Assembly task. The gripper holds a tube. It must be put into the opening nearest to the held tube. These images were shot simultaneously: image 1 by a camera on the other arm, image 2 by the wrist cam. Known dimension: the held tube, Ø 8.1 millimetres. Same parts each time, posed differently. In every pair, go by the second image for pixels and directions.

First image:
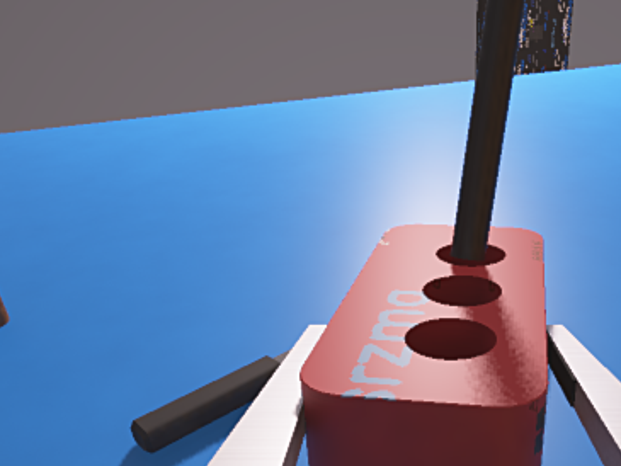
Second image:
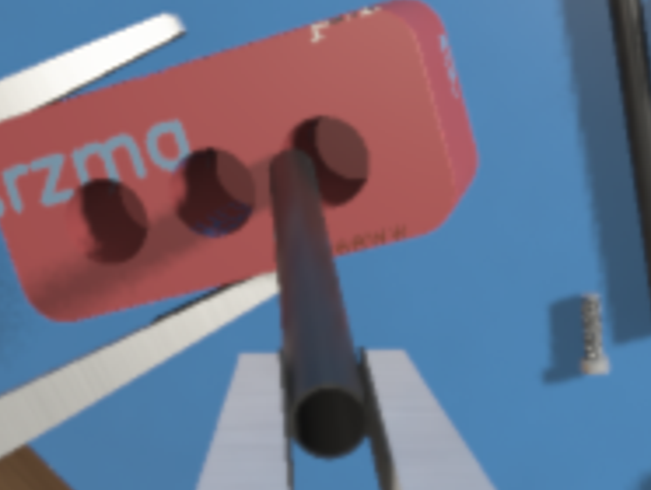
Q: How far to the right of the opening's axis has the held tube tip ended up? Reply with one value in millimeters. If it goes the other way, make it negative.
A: -5.8
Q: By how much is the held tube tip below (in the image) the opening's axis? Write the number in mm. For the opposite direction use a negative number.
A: 1.5
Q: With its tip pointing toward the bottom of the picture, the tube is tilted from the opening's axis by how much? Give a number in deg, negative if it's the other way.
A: -1.6
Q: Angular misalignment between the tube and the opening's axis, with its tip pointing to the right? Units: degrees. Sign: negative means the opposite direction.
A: -15.7

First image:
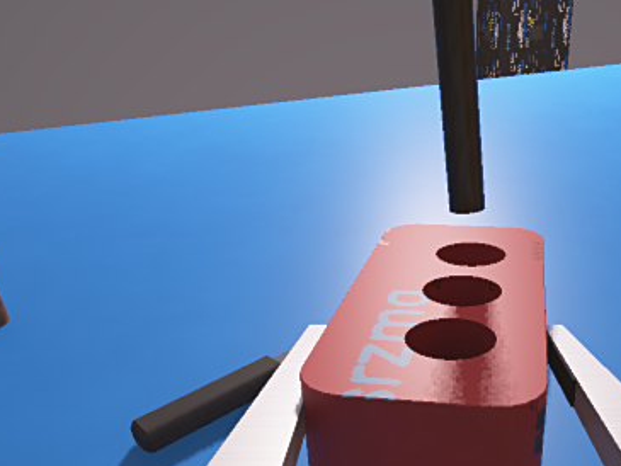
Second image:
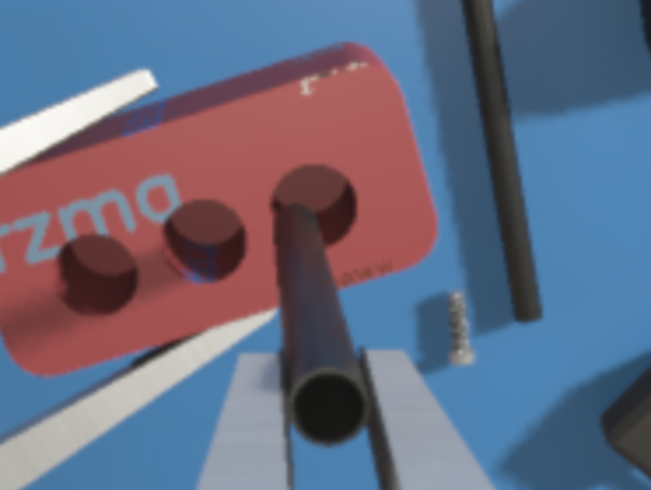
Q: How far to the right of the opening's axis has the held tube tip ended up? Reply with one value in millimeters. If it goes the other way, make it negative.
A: -4.1
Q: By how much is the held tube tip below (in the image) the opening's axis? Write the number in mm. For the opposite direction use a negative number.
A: 0.5
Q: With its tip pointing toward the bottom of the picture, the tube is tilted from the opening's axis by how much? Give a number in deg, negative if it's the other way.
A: 5.4
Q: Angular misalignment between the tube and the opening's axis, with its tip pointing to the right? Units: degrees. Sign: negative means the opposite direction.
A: 0.3
